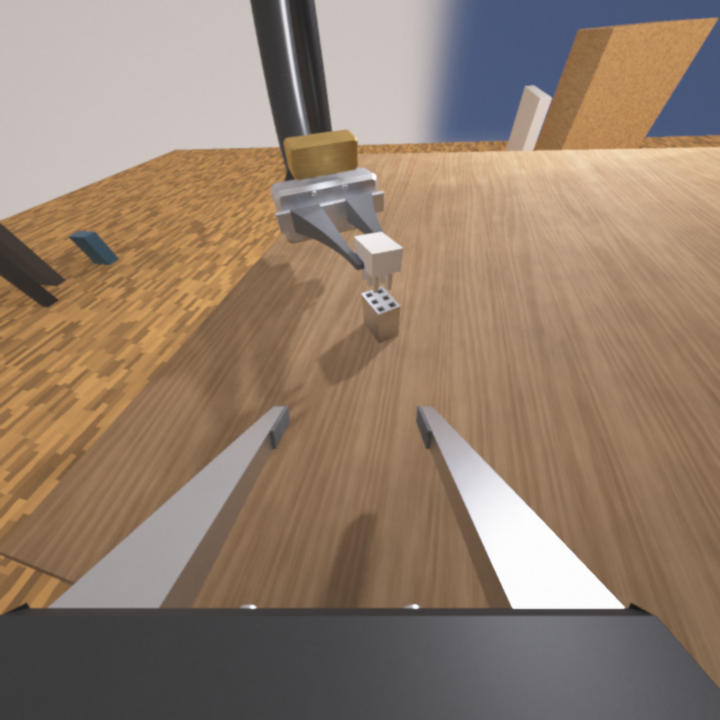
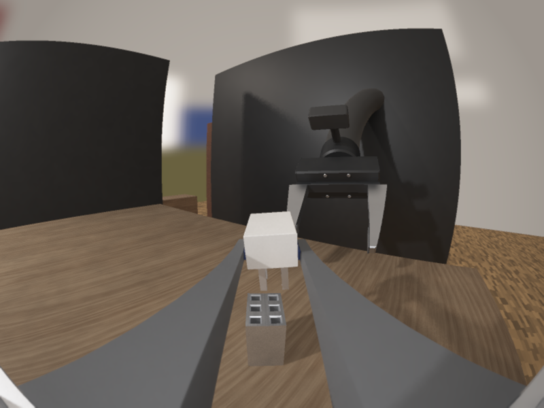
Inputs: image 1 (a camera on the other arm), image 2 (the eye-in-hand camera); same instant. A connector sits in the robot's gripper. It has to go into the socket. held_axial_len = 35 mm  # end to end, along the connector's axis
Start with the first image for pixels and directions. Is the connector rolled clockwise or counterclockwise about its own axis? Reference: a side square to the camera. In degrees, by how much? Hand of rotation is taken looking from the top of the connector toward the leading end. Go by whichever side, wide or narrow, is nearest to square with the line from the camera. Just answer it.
counterclockwise, 25°
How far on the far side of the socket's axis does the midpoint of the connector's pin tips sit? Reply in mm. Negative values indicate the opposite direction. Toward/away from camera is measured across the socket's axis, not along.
-5.7
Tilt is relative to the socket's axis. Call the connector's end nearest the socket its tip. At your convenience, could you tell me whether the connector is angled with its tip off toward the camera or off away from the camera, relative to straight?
Toward
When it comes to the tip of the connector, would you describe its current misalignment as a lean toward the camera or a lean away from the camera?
Toward
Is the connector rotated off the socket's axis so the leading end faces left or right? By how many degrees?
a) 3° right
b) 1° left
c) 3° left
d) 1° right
c
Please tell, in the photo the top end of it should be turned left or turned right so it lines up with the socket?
left
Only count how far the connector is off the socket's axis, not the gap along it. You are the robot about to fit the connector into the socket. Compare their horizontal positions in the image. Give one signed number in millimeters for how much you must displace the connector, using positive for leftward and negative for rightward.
-3.5 mm
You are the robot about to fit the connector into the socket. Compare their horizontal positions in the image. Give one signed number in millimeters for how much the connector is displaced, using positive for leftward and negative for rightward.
+3.5 mm
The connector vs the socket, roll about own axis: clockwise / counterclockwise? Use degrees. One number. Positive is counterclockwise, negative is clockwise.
-3
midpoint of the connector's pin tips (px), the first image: [376, 284]
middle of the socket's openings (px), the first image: [380, 299]
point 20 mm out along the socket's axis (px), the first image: [380, 281]
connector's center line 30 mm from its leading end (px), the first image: [377, 249]
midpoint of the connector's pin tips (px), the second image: [274, 276]
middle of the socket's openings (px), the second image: [264, 307]
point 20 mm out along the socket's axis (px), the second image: [265, 281]
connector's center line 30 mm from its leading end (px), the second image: [270, 231]
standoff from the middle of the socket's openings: 21.4 mm
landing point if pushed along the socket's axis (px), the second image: [273, 304]
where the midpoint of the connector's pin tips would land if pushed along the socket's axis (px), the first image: [376, 303]
